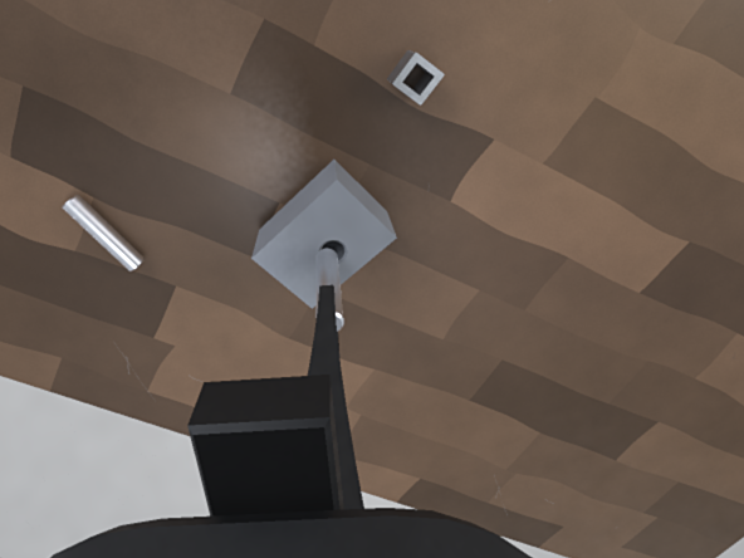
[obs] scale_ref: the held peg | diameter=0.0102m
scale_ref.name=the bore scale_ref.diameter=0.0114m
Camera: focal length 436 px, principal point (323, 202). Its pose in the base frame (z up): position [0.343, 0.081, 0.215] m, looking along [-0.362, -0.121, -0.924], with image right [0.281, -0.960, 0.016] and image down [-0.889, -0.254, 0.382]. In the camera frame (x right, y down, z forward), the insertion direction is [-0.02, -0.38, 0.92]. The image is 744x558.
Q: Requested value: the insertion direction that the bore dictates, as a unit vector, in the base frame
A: [0.00, 0.00, -1.00]
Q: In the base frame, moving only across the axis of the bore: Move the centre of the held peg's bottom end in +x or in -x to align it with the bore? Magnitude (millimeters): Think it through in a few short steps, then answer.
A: Move right ≈ 3.1 mm, along [0.34, -0.94, 0.00]
Move away from the camera ≈ 0.2 mm, along [-0.94, -0.34, 0.00]
x: 3.1 × 0.34 + 0.2 × -0.94 = 0.9 mm
So: 0.9 mm +x
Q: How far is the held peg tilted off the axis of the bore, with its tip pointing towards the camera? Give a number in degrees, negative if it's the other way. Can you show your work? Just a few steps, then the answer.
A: If it were straight, the held peg would be seen about 30° from end-on
It's seen about 30° from end-on
Its rear end leans 30 - 30 = 0°
So: 0
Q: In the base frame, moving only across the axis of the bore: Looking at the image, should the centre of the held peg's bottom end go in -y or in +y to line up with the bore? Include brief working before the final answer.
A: Move right ≈ 3.1 mm, along [0.34, -0.94, 0.00]
Move away from the camera ≈ 0.2 mm, along [-0.94, -0.34, 0.00]
y: 3.1 × -0.94 + 0.2 × -0.34 = -3.0 mm
So: -y
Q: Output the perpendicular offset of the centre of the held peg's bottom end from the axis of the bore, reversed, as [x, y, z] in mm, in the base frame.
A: [0.9, -3.0, 0.0]
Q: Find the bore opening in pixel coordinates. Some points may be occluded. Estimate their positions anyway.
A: (333, 252)
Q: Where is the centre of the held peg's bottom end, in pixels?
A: (326, 257)
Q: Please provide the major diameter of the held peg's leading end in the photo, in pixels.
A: 18
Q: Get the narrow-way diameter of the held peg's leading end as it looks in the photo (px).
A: 16
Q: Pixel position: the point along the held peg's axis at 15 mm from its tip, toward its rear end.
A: (327, 274)
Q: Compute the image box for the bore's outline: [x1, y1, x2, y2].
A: [321, 242, 344, 262]
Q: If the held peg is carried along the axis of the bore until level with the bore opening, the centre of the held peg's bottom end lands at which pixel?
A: (326, 252)
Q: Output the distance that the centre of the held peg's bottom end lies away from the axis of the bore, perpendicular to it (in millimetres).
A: 3.1
